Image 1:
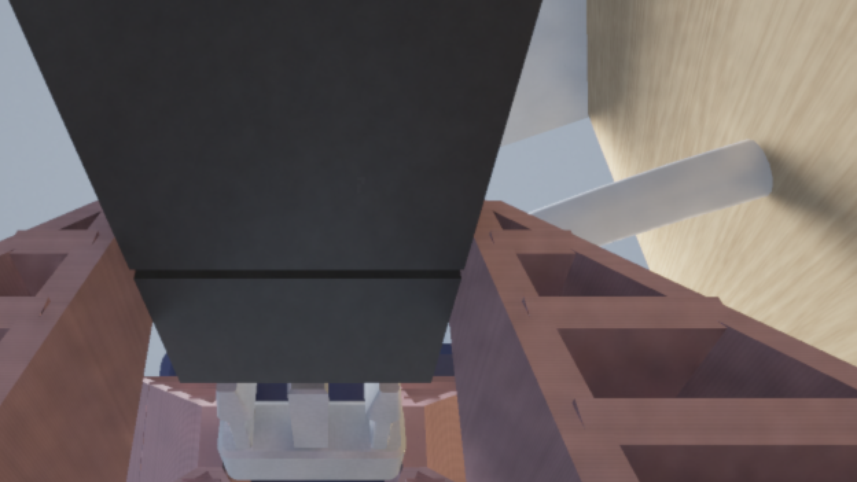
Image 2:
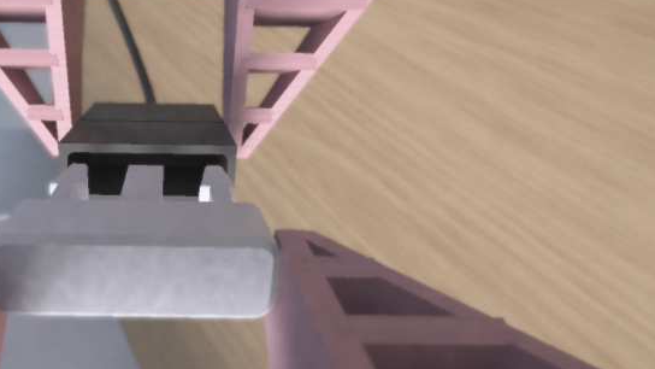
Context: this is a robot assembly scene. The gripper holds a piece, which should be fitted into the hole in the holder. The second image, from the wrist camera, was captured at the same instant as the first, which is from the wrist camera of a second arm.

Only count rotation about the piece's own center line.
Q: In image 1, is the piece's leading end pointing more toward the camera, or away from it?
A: toward
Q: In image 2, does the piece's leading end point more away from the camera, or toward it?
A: away
